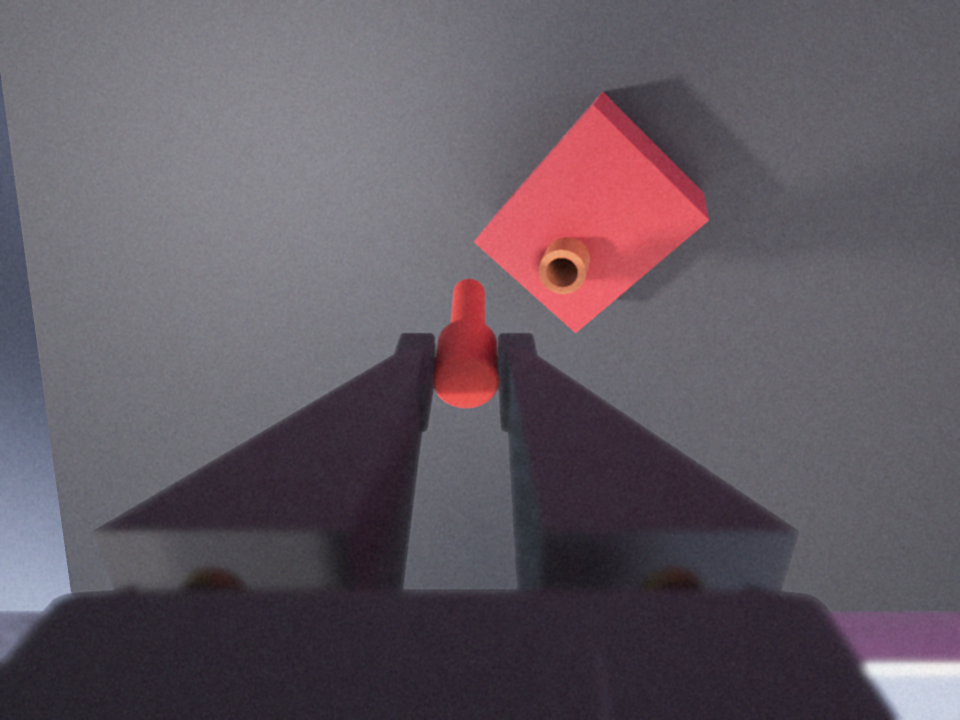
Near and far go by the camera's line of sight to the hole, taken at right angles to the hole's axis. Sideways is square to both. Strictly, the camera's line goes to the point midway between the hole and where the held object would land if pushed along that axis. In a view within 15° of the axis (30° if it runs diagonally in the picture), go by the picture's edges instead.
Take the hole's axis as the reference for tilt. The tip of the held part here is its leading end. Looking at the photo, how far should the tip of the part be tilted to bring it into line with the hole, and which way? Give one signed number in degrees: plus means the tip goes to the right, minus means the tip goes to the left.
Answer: 15°
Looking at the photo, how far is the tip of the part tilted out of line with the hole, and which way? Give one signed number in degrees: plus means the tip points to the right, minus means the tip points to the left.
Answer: -15°
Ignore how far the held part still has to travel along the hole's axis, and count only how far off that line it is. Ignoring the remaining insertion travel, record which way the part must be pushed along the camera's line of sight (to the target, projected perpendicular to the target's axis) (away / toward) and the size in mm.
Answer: Toward, 12 mm
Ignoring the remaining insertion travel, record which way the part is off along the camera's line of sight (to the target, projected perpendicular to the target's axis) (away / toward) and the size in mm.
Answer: Away, 12 mm
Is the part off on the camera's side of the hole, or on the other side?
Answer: the other side
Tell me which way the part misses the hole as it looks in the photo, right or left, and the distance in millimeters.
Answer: Left, 19 millimeters
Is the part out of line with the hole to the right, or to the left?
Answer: left
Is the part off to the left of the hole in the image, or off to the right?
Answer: It's off to the left.
